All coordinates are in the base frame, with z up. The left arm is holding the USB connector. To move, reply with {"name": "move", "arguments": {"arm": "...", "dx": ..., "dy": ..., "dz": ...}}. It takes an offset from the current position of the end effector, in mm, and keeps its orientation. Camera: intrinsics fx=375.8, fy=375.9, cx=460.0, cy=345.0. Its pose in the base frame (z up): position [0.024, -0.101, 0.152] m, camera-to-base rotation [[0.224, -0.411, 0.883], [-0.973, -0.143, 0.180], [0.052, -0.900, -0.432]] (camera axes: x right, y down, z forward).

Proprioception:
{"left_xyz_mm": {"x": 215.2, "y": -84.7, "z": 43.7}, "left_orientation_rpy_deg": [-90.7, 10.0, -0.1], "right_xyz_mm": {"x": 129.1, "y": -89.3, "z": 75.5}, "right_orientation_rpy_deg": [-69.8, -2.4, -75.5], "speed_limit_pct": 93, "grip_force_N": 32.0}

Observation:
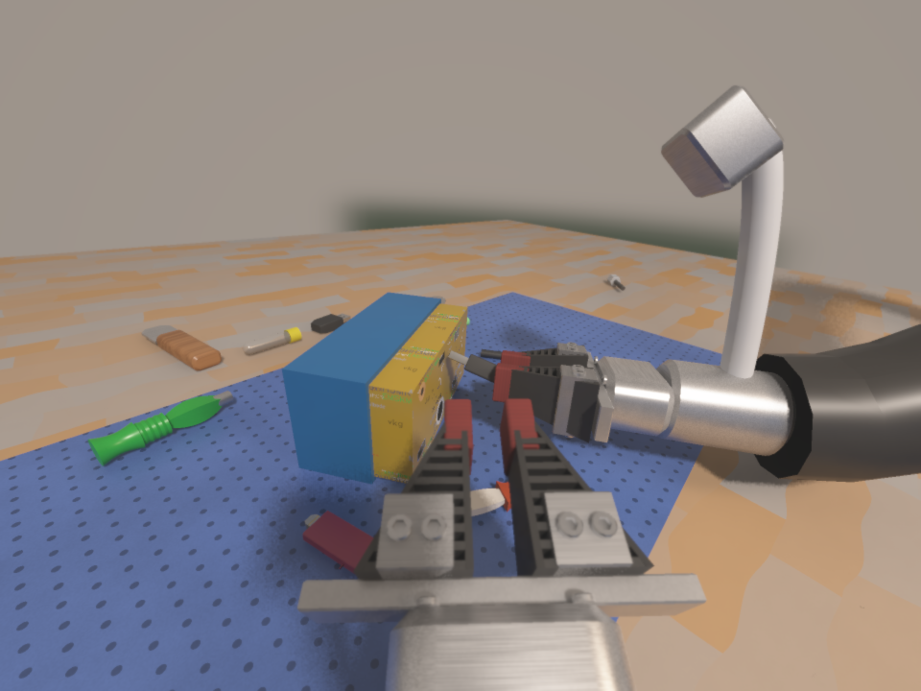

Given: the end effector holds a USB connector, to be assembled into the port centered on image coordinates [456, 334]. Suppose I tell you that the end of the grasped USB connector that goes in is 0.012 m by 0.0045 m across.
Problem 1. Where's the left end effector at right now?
{"x": 215.2, "y": -84.7, "z": 43.7}
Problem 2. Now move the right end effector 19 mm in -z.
{"name": "move", "arguments": {"arm": "right", "dx": 0.0, "dy": 0.0, "dz": -19.0}}
